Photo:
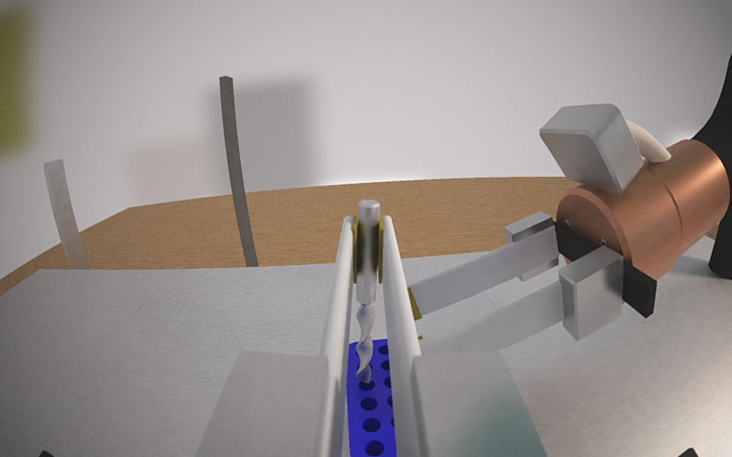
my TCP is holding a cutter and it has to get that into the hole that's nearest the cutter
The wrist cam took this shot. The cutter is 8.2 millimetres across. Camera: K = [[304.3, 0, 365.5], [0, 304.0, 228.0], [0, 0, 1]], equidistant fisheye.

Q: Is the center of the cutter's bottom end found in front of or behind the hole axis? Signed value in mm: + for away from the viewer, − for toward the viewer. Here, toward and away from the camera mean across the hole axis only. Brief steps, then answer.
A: Lower end at (363, 379), hole at (366, 384)
Gap along the axis ≈ 2.2 mm
Pushed straight in, it lands at (363, 382)
Its miss has a component of 3.1 px away from the viewer
Scale that way ≈ 1.35 px/mm
Offset = 3.1 / 1.35 = 2.3 mm
=> 2.3
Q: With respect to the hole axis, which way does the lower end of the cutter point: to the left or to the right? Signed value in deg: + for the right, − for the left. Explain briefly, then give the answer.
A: Lower end at (363, 379)
50 mm back along its center line: (365, 306)
If it were straight, that would be at (355, 303)
The difference has a component of 9.5 px to the right
At about 2.3 px/mm, that's 9.5 / 2.3 = 4.1 mm
Its top leans asin(4.1 / 50) = 5° that way, so its lower end points to the left
=> -5
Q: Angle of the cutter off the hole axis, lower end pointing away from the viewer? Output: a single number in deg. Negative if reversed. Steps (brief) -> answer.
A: If it were straight, the cutter would be seen about 42° from end-on
It's seen about 39° from end-on
Its top leans 42 - 39 = 3° toward the viewer, so its lower end points away from the viewer
=> 3
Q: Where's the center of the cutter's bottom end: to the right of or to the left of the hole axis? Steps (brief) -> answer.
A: Lower end at (363, 379), hole at (366, 384)
Gap along the axis ≈ 2.2 mm
Pushed straight in, it lands at (363, 382)
Its miss has a component of 2.8 px to the left
Scale that way ≈ 1.89 px/mm
Offset = 2.8 / 1.89 = 1.5 mm
=> left
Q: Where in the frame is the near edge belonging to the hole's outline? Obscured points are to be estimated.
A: (367, 390)
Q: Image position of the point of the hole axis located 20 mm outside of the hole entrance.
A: (364, 358)
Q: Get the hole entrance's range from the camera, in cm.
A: 16.8 cm
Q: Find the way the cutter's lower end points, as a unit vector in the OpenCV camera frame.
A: [-0.03, 0.93, 0.38]
